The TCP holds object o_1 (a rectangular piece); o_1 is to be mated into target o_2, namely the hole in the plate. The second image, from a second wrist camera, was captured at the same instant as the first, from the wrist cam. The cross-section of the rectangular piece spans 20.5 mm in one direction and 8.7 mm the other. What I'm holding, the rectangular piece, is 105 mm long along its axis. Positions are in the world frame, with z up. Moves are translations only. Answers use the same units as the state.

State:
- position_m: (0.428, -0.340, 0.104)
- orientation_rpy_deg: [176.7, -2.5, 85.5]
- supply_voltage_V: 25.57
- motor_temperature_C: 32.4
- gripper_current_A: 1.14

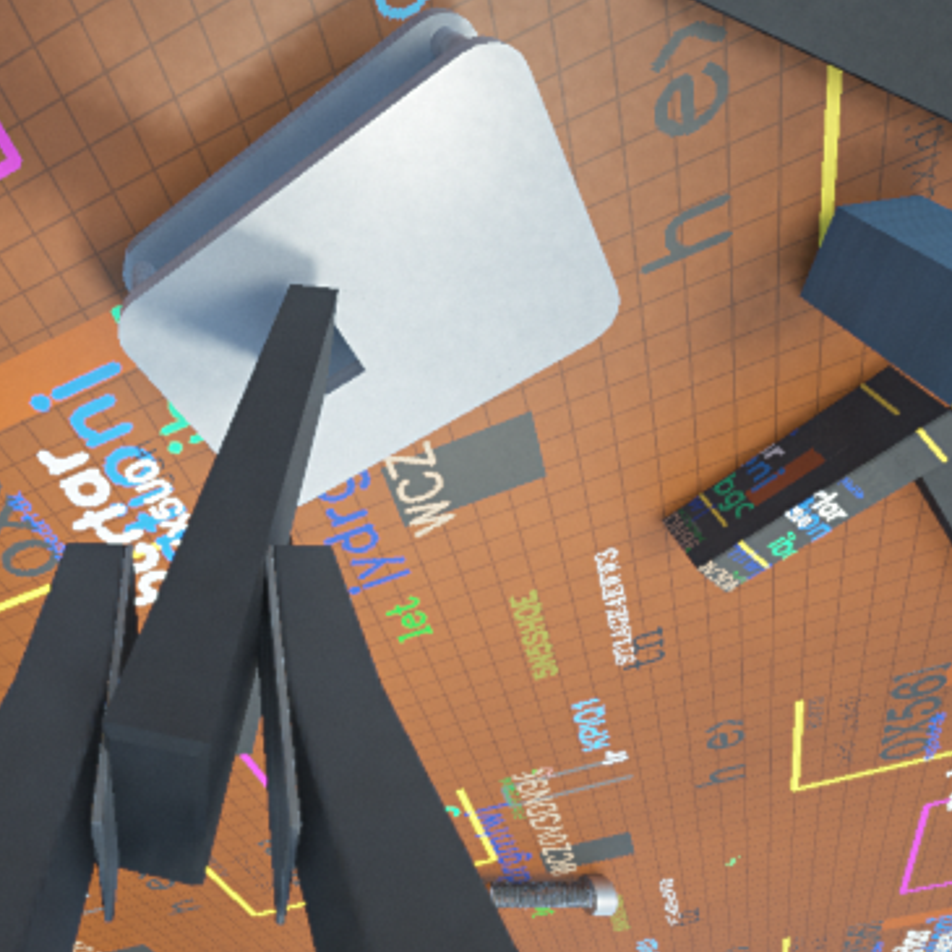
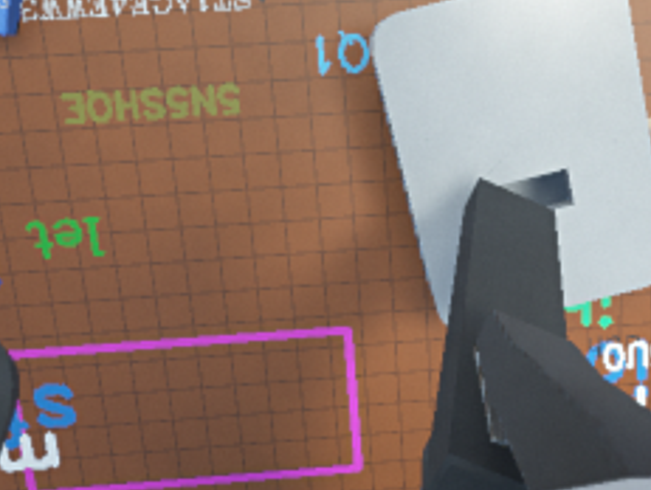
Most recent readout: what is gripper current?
1.14 A

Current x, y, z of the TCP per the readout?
(0.428, -0.340, 0.104)
